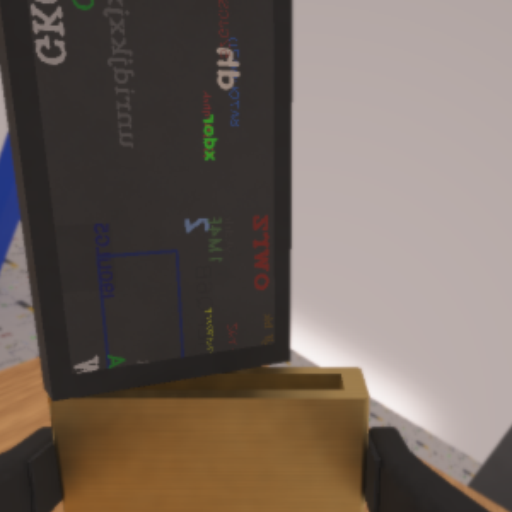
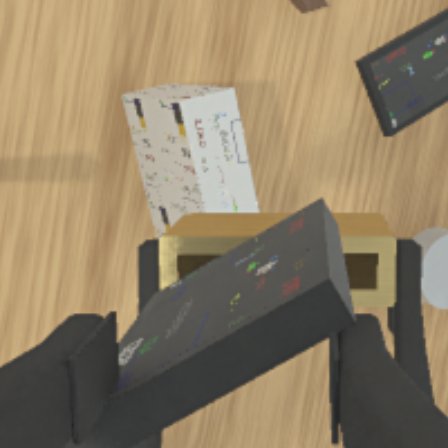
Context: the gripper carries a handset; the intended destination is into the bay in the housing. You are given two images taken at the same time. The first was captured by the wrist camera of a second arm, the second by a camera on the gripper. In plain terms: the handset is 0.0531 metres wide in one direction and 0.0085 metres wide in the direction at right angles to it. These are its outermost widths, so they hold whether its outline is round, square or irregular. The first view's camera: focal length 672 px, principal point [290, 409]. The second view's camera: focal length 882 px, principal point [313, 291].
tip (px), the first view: [174, 374]
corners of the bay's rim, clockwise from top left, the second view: [176, 253], [378, 253], [377, 290], [178, 290]
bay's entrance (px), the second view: [277, 272]
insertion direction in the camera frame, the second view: [0.00, -0.23, 0.97]

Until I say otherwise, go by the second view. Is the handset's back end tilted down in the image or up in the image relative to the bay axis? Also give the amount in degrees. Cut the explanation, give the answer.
up, 0.2°
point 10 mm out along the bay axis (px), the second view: [276, 280]
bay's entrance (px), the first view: [213, 381]
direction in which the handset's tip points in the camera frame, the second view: [0.00, -0.23, 0.97]
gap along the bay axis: 0.0003 m
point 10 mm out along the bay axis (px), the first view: [211, 335]

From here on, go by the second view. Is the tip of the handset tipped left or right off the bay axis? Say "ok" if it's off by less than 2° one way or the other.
ok

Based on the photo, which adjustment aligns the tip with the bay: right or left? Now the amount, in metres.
right, 0.0087 m

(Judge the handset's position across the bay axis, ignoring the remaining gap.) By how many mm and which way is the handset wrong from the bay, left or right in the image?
8.7 mm left
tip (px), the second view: [245, 259]
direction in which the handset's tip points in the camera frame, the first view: [-0.01, 0.93, 0.37]
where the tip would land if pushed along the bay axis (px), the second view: [245, 258]

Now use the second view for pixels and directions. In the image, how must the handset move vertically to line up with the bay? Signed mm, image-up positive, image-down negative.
-3.7 mm

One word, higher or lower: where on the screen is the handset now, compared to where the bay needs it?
higher
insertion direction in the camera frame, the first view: [0.00, 0.93, 0.37]
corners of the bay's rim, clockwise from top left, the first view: [90, 373], [341, 373], [344, 389], [76, 389]
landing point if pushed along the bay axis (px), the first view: [174, 375]

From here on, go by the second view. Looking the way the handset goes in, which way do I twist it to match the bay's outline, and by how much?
Clockwise, 29.9°

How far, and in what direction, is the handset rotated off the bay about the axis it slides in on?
29.9 degrees counterclockwise
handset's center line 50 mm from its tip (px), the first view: [159, 124]

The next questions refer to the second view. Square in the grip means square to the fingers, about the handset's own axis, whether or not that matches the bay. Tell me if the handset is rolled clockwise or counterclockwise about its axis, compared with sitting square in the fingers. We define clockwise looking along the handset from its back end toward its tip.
counterclockwise

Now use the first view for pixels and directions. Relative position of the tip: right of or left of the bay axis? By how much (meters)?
left, 0.0081 m

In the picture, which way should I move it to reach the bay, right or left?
right
